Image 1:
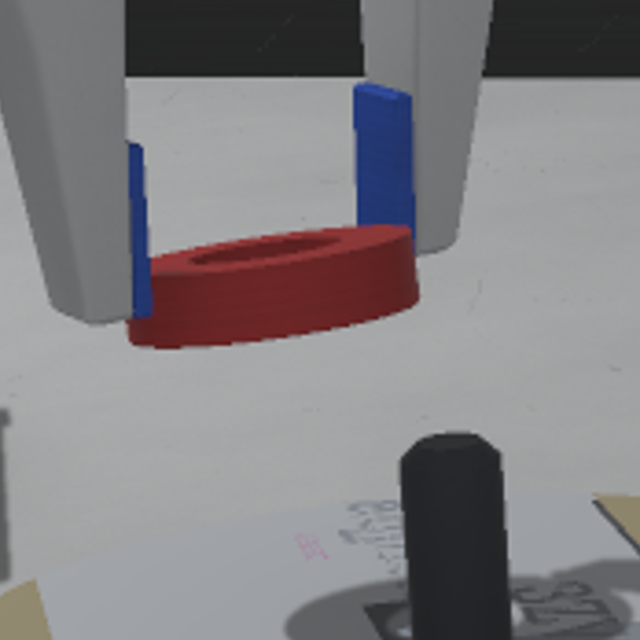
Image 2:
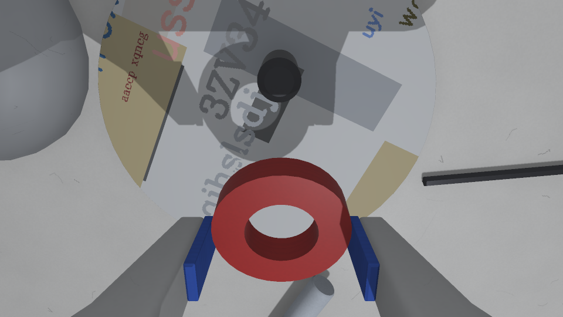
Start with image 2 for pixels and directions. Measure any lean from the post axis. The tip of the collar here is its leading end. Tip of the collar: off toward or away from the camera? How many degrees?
Toward, 5.9°
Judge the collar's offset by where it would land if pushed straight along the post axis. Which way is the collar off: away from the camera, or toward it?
away
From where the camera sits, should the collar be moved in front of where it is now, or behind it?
in front
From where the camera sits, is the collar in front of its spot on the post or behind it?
behind
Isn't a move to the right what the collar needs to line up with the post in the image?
No
